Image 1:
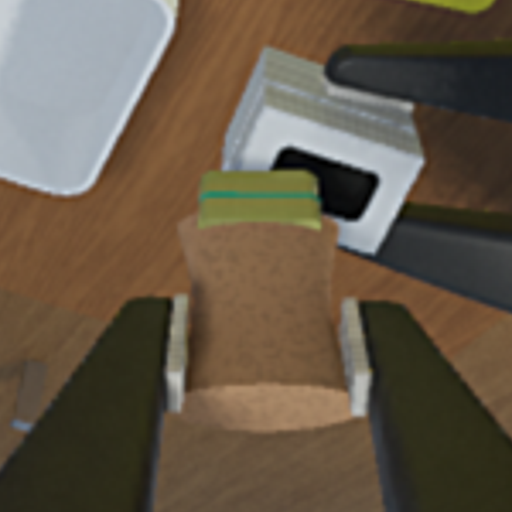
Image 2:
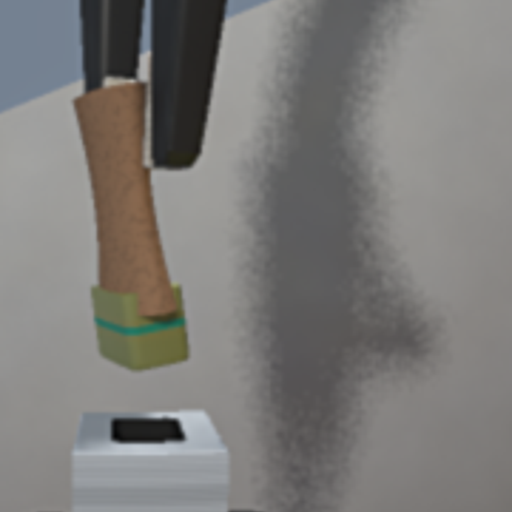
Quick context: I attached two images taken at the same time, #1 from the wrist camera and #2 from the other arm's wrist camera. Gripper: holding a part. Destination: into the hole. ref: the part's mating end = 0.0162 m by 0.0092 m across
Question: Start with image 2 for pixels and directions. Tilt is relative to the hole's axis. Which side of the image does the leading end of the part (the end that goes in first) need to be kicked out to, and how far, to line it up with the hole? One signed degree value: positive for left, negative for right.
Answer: 7°

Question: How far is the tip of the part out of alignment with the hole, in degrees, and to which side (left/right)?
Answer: 7 degrees, right

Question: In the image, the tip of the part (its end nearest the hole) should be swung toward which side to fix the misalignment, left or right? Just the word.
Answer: left

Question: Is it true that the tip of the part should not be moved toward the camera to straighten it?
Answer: No

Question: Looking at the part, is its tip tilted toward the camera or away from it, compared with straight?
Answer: away

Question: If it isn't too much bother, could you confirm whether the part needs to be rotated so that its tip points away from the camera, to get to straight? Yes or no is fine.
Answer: No

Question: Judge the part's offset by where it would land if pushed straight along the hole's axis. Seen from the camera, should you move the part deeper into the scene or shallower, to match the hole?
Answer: Shallower
